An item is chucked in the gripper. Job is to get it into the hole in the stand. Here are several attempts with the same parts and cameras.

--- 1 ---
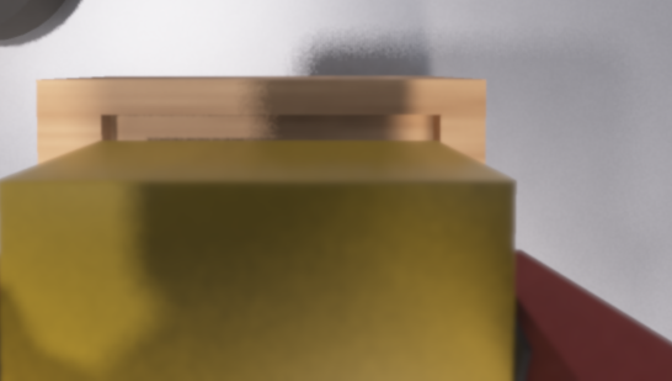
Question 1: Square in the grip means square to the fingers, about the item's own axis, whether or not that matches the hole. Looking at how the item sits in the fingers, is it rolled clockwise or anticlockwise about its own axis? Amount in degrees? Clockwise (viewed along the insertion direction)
0 degrees
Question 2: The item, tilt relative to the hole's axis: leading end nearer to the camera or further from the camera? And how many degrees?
0 degrees
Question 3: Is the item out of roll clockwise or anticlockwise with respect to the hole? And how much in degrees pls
0 degrees
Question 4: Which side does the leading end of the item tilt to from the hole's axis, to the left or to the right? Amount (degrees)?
0 degrees
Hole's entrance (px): x=271, y=210
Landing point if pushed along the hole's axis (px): x=271, y=210

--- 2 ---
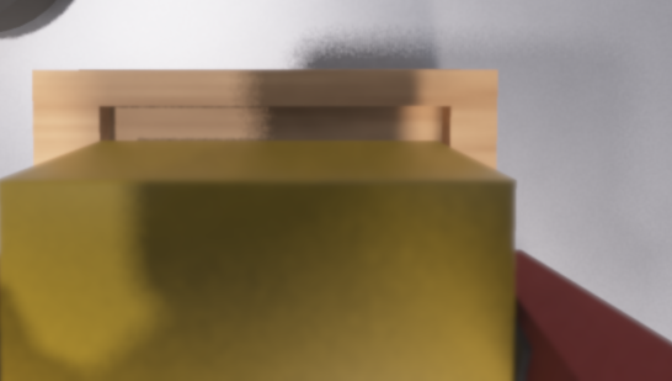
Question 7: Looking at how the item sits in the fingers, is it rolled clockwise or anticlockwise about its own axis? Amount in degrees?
0 degrees
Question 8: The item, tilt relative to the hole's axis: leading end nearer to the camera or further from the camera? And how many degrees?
0 degrees
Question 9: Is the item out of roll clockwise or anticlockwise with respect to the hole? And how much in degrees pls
0 degrees
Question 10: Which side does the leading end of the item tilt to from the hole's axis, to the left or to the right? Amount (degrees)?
0 degrees
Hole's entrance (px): x=275, y=205
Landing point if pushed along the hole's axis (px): x=270, y=215

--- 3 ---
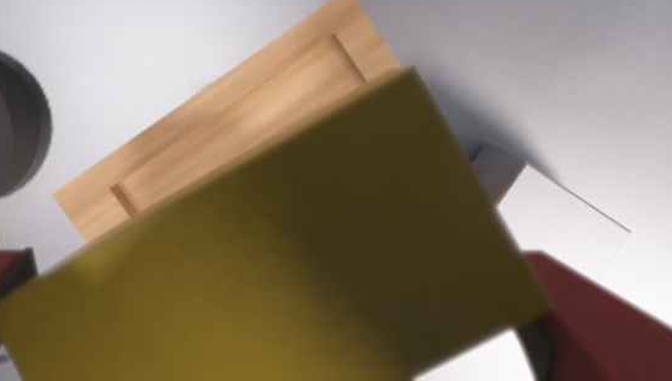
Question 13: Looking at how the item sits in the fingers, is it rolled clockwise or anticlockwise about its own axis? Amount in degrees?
30 degrees anticlockwise
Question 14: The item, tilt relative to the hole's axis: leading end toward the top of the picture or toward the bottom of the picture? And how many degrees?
4 degrees down
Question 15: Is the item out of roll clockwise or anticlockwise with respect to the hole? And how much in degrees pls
4 degrees clockwise
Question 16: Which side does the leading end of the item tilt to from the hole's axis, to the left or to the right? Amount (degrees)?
6 degrees right
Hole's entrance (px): x=264, y=174
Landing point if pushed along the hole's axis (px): x=286, y=176

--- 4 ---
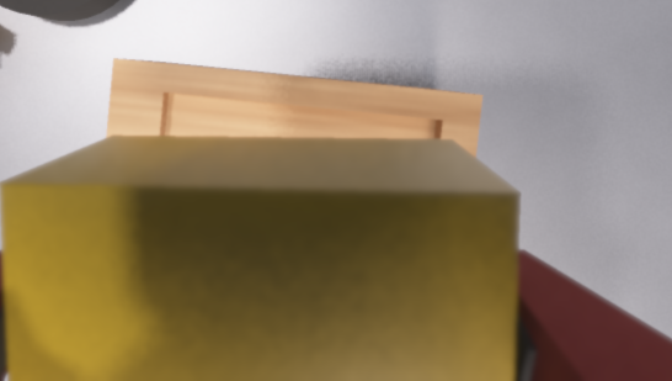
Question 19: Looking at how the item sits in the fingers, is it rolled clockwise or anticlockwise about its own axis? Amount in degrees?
0 degrees
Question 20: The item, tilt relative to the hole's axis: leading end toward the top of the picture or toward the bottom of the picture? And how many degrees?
3 degrees up
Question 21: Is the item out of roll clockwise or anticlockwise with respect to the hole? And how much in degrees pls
6 degrees anticlockwise
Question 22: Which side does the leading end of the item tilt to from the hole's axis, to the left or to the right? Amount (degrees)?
4 degrees right
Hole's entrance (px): x=295, y=184
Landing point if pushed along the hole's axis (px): x=281, y=183

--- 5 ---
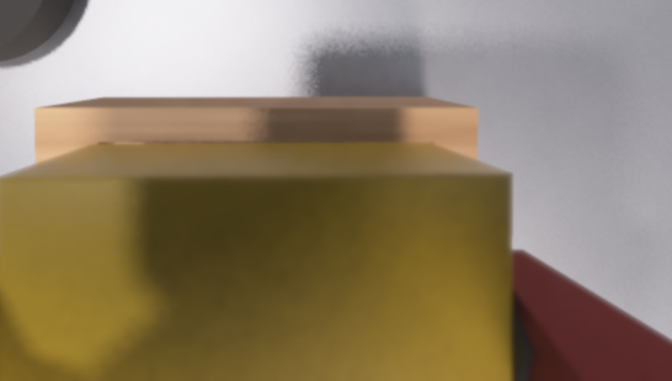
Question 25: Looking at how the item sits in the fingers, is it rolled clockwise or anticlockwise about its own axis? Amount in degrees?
0 degrees
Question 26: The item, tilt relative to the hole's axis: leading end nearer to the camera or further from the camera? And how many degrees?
2 degrees further
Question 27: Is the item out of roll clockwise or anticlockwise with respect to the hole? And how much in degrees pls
0 degrees
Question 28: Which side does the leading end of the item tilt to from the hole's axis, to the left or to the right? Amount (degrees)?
2 degrees left
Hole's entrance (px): x=265, y=236
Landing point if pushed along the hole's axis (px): x=266, y=211

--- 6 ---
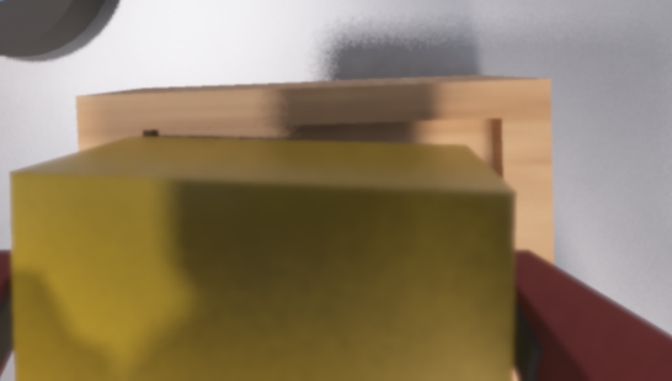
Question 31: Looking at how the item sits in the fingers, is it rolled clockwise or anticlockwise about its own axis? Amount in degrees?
0 degrees
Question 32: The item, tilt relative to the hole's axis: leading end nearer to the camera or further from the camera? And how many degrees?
1 degree nearer
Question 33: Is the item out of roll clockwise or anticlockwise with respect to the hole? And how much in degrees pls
2 degrees clockwise
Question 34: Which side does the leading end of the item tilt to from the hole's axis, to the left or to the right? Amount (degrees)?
7 degrees right
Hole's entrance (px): x=322, y=224
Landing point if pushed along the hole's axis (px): x=291, y=217

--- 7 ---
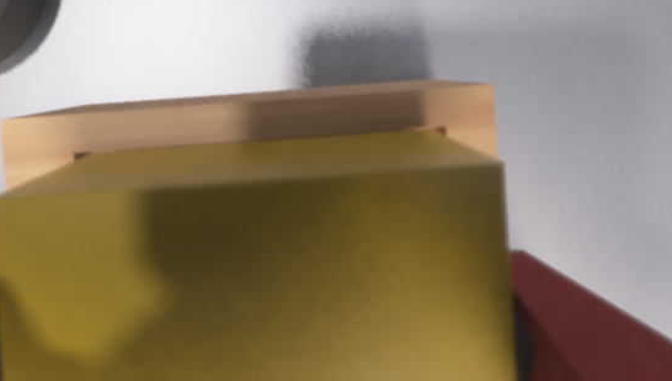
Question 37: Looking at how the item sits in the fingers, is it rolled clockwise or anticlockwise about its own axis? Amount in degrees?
4 degrees anticlockwise
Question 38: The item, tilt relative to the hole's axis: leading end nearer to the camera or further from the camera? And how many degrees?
0 degrees
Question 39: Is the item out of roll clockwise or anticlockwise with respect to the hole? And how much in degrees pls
0 degrees
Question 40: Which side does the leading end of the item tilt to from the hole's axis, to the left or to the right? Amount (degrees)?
0 degrees
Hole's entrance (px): x=267, y=244
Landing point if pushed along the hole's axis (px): x=267, y=224

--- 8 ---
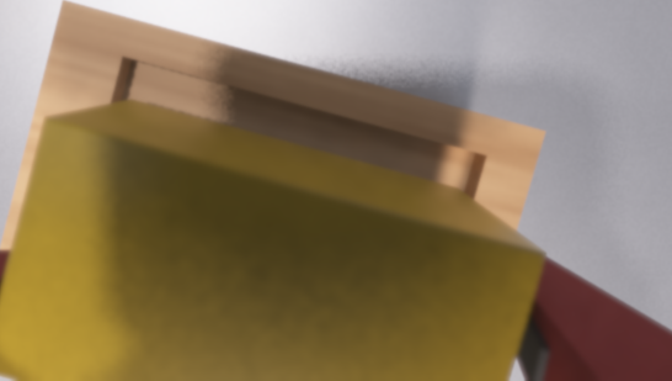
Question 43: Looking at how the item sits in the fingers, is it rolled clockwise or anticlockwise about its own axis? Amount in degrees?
15 degrees clockwise
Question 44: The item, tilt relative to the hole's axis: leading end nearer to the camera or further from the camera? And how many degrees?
0 degrees
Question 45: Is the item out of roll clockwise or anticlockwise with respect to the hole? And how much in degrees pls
0 degrees
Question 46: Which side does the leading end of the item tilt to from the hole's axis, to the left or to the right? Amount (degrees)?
0 degrees
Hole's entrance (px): x=277, y=208
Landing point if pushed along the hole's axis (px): x=272, y=225
